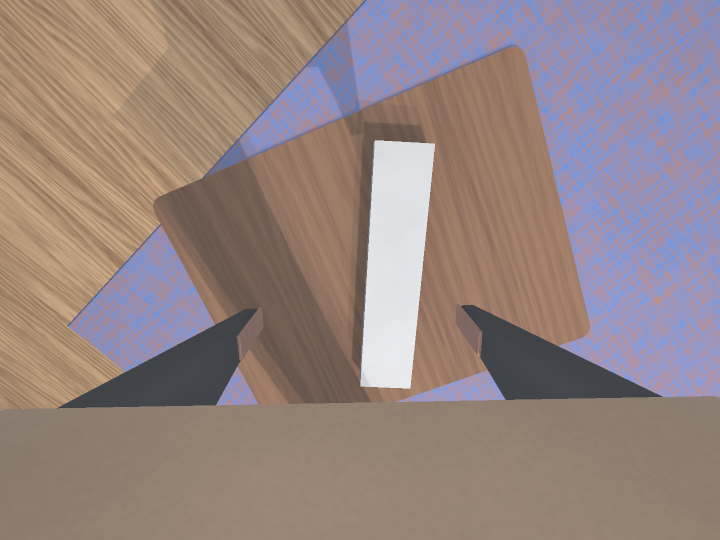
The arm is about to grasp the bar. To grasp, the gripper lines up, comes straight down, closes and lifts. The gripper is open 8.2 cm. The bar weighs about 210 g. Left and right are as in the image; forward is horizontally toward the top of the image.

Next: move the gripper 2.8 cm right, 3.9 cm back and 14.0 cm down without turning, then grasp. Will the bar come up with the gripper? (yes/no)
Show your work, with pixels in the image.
Open fingertips: [343, 295] and [439, 294]
Their height above the table: 1.2 cm
Way in: clear.
The fingers overlap it by 1.4 cm from their tips.
Width at the pads: 4.3 cm
Once gripped, the pads press on it head-on.
Weight: about 210 g
Center of mass: [392, 271], 2.1 cm horizontally from the middle of where it's gripped
The pads can hold that.
Answer: yes

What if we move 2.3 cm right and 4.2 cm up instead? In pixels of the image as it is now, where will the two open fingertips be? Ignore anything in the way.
[300, 369] and [567, 364]

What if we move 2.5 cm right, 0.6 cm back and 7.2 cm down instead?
[333, 281] and [462, 279]

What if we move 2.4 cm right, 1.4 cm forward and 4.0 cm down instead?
[326, 262] and [480, 259]

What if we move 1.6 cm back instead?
[265, 351] and [453, 348]
